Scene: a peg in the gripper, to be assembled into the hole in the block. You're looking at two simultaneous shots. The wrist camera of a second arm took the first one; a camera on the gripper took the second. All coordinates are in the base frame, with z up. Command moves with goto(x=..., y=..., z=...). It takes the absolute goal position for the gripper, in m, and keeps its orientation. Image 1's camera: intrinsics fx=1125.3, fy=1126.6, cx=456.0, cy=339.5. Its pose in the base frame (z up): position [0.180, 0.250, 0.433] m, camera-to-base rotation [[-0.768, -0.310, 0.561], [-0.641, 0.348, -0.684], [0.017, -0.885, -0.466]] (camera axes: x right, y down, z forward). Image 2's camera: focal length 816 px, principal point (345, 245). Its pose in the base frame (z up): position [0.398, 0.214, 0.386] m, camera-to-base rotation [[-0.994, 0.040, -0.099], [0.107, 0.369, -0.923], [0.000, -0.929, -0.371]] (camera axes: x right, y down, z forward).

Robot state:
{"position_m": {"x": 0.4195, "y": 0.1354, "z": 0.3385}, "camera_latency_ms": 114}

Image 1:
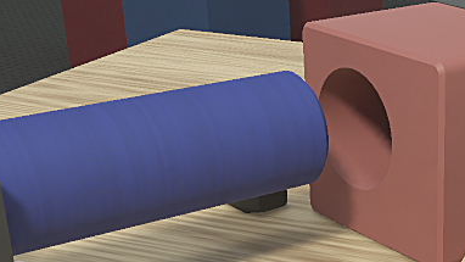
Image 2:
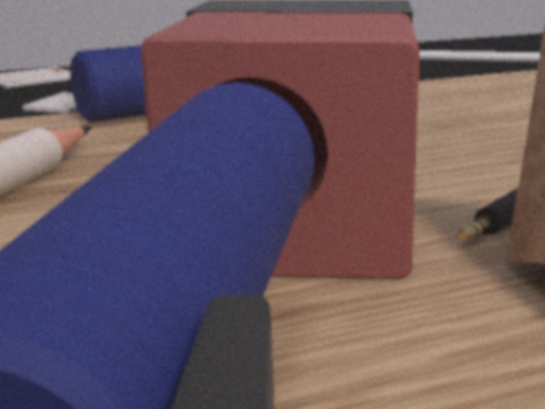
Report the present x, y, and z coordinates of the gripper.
{"x": 0.4195, "y": 0.1354, "z": 0.3385}
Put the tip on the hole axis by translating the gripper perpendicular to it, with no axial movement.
goto(x=0.4199, y=0.1353, z=0.3342)
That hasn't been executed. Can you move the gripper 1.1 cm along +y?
goto(x=0.4195, y=0.1464, z=0.3385)
